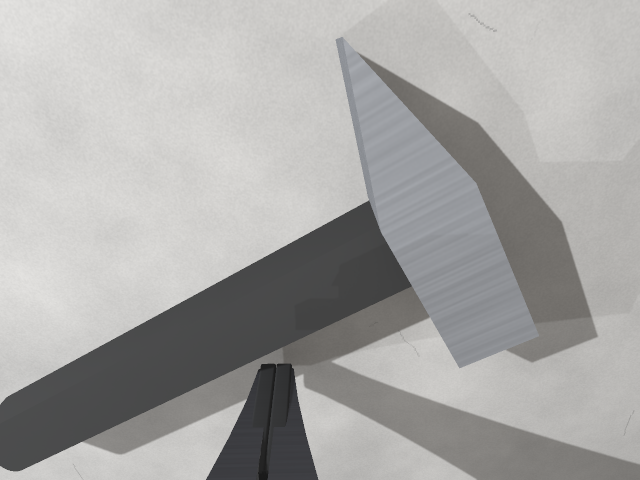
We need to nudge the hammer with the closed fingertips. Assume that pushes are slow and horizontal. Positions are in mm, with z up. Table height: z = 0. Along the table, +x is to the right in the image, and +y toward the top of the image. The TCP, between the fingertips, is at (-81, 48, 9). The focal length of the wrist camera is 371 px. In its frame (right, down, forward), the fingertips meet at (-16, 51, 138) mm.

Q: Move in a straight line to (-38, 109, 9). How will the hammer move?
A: It slides, and turns clockwise by about 25° (seen from above).

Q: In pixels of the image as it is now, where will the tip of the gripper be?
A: (410, 229)
